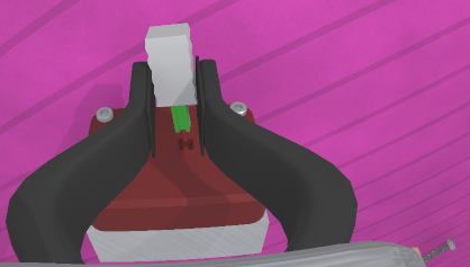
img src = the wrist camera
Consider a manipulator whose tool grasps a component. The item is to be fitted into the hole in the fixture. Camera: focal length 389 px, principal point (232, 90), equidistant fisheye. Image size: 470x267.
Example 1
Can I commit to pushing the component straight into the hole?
No. Tilt the component's rear end 7° right and 8° to the near side, pivoting on its leading end. Twist it 5° counterclockwise, as seen from its rear end. Shift the component 0.6 mm right and 1.9 mm to the far side. Then slide it straight in.

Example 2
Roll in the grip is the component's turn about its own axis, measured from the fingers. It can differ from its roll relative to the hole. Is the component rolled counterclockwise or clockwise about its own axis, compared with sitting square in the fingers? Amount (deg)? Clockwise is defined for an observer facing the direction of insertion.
6° clockwise

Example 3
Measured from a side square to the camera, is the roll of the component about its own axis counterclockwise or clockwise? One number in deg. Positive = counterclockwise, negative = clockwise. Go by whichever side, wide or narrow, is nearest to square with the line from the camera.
-9
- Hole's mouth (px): (185, 144)
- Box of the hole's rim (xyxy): [177, 138, 193, 150]
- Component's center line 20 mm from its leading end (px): (173, 69)
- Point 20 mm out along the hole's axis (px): (184, 96)
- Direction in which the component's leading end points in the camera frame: [0.07, 0.84, 0.53]
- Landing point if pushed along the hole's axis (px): (183, 148)
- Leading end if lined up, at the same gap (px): (185, 123)
